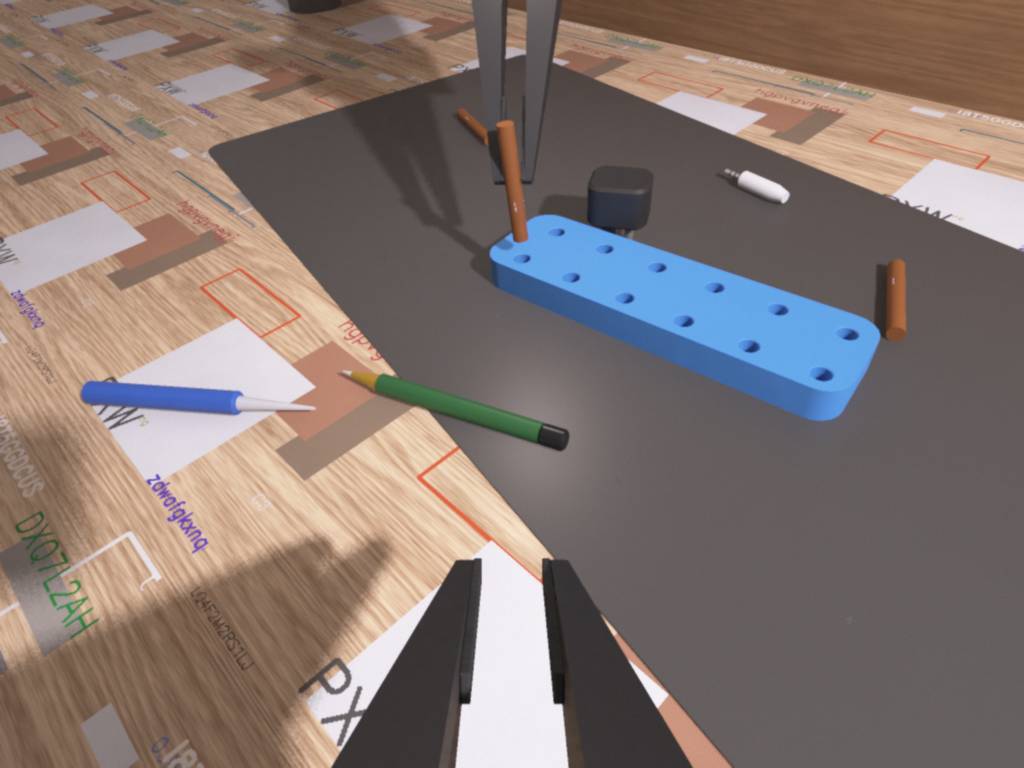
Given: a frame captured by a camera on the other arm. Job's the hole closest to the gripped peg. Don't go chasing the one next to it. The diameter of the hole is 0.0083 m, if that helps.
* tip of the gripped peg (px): [520, 238]
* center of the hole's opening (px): [521, 258]
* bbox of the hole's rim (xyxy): [513, 253, 530, 262]
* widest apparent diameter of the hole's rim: 17 px
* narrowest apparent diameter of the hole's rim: 9 px
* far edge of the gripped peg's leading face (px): [520, 235]
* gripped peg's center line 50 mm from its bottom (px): [506, 137]
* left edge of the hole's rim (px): [513, 258]
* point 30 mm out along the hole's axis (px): [518, 203]
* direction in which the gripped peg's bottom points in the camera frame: [0.13, 0.76, 0.64]
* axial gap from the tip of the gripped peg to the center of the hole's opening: 10.5 mm
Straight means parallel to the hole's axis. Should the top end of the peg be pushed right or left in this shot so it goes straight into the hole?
Right.
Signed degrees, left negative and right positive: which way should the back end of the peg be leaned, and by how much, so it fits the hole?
+4°
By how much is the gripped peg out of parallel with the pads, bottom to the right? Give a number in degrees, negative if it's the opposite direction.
4
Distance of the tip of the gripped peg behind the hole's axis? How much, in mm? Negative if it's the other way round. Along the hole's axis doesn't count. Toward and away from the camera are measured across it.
0.8
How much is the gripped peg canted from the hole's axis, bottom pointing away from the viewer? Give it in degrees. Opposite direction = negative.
-4
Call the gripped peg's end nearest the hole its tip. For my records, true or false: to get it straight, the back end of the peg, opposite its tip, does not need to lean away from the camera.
True
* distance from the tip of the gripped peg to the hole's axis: 0.8 mm
